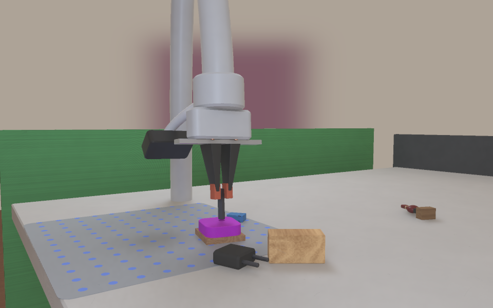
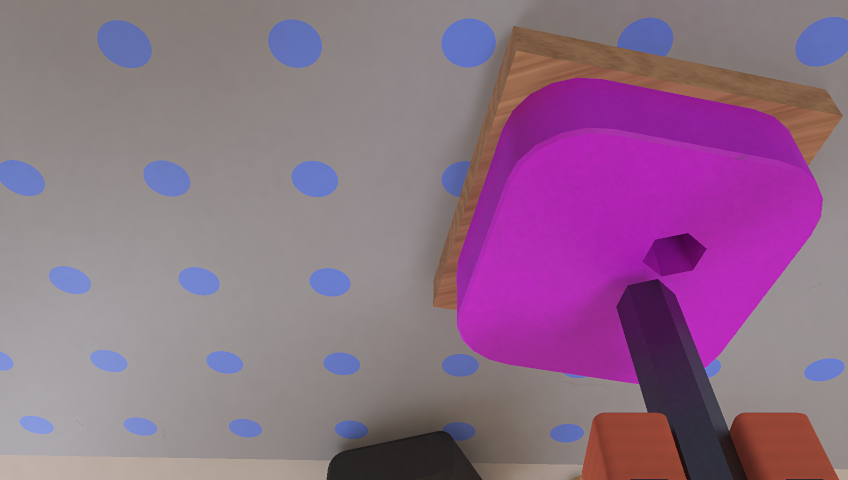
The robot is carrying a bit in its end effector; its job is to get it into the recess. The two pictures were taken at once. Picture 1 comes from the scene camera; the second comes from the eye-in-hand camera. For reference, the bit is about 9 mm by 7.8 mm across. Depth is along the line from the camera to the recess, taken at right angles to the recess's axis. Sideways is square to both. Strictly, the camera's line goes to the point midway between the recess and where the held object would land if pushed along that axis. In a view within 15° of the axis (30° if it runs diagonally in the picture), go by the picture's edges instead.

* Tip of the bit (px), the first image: (221, 219)
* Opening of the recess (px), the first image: (221, 220)
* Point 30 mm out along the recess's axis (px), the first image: (221, 197)
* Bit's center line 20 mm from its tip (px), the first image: (221, 203)
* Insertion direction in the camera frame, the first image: [0.00, 1.00, 0.07]
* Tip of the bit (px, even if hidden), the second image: (644, 298)
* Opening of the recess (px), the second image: (674, 255)
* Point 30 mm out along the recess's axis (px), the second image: (724, 425)
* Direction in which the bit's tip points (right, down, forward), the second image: [0.00, -0.61, 0.79]
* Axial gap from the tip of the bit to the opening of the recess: 3.1 mm
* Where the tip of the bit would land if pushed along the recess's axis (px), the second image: (641, 283)
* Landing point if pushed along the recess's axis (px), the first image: (221, 221)
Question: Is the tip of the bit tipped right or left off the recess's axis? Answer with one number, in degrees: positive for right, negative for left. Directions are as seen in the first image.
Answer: 1.3
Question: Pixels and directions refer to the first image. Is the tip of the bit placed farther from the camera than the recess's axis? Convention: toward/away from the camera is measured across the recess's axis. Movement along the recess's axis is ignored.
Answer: No
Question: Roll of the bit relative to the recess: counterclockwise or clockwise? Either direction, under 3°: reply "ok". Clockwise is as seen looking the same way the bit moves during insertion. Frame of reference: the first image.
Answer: ok
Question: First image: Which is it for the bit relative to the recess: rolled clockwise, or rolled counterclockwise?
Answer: Clockwise
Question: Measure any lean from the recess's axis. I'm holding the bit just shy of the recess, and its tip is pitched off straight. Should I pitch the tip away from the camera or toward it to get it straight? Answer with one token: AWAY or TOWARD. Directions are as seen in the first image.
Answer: AWAY
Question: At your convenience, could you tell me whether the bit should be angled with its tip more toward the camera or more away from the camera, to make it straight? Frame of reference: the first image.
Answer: Away
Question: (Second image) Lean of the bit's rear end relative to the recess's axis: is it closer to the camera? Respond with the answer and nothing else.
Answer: Yes
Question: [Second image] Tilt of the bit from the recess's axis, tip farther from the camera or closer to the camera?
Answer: Farther
